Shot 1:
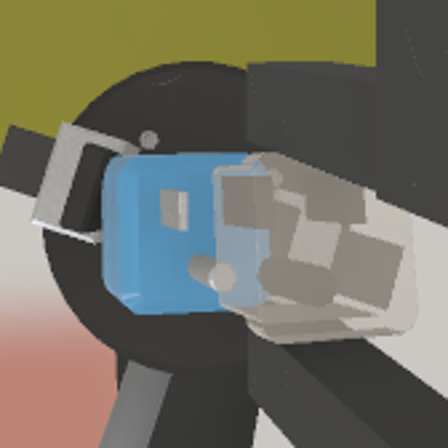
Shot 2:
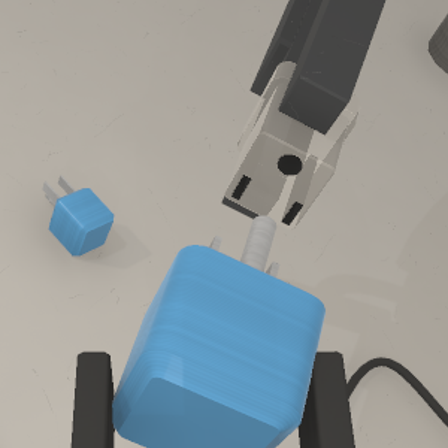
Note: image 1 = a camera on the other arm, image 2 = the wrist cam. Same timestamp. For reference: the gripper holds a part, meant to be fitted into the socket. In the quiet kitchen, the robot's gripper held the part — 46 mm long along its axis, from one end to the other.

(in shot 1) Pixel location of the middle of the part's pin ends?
(222, 241)
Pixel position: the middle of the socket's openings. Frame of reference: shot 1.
(272, 233)
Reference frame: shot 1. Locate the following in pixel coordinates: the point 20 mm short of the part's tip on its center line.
(195, 232)
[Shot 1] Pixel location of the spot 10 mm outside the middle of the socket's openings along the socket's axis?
(251, 230)
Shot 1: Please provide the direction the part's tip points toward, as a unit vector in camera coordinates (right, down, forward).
[0.18, -0.13, -0.97]
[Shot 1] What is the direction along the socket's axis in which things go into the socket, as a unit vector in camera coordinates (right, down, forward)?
[0.22, -0.15, -0.96]
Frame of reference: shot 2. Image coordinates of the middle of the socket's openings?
(277, 184)
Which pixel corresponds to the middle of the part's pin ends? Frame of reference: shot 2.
(252, 242)
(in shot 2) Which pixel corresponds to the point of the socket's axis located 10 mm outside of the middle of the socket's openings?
(266, 215)
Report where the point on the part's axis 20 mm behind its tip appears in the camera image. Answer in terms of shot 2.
(229, 318)
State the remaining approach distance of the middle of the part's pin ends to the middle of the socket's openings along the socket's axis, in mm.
21.5 mm
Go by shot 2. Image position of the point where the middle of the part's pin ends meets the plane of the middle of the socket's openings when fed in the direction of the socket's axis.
(276, 174)
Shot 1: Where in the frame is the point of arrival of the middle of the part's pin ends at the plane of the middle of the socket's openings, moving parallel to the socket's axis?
(264, 250)
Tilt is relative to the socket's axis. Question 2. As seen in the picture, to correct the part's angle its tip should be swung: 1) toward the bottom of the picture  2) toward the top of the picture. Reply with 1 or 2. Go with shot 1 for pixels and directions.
2
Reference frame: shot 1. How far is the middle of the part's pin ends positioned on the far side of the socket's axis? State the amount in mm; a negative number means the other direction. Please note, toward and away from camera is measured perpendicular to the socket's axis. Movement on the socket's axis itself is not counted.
-0.9
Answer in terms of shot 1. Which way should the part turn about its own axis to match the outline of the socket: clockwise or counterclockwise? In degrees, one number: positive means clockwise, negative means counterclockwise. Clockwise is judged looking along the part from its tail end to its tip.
+1
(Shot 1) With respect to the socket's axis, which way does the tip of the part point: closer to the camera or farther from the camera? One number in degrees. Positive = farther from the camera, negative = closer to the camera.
-2
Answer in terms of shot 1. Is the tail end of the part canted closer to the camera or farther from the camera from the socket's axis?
Farther
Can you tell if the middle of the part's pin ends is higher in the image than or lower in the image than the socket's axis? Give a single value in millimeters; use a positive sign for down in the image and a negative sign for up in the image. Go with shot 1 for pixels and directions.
+2.5
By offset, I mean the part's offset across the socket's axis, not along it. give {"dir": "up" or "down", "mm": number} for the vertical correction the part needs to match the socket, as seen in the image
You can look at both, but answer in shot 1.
{"dir": "up", "mm": 2.5}
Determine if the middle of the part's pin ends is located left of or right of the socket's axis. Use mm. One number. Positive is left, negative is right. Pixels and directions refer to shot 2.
+1.0
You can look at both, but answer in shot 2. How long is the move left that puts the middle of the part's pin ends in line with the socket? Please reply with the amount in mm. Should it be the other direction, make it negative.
-1.0
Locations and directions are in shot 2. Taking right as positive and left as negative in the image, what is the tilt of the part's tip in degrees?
-2°
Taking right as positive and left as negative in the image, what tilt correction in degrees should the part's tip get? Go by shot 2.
2°
